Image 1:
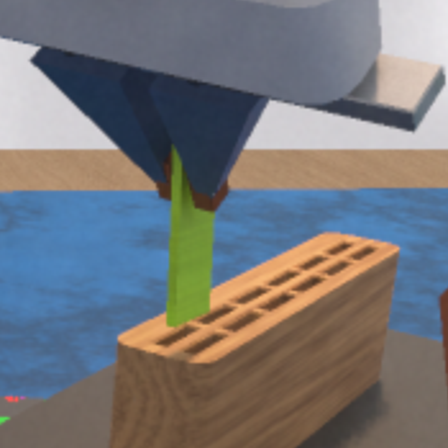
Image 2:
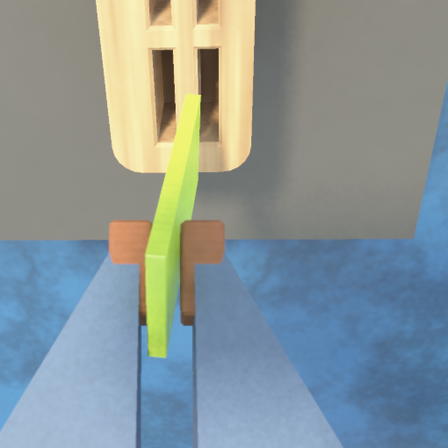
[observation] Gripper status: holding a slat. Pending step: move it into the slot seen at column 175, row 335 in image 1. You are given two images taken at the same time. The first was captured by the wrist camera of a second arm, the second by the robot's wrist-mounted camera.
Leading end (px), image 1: (188, 319)
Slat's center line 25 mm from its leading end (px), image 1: (192, 227)
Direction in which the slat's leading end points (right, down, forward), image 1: [-0.01, 0.95, 0.30]
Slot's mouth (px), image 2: (164, 99)
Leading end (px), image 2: (192, 138)
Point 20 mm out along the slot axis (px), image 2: (157, 148)
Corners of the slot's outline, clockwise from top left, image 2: (151, 51), (172, 51), (177, 144), (157, 144)
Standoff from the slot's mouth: 7.2 mm
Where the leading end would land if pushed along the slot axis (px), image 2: (193, 122)
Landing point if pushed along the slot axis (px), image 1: (185, 344)
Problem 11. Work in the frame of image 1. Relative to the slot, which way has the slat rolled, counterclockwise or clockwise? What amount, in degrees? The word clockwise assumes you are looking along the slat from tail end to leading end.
Clockwise, 2.9°
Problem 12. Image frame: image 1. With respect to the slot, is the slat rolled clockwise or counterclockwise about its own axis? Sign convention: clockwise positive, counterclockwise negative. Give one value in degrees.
2.9
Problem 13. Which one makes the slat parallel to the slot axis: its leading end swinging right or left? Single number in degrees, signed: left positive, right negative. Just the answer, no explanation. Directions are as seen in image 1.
3.0
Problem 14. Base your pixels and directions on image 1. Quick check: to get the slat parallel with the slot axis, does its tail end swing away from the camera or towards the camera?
Towards
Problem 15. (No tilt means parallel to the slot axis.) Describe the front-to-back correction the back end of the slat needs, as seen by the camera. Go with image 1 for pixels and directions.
Leaning toward the camera
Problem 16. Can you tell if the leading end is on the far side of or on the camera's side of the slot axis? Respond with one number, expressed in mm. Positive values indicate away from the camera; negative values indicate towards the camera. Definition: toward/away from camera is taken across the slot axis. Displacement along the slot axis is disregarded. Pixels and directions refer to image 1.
-6.9
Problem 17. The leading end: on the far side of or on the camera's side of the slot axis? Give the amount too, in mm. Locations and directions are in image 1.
Camera's side, 6.9 mm
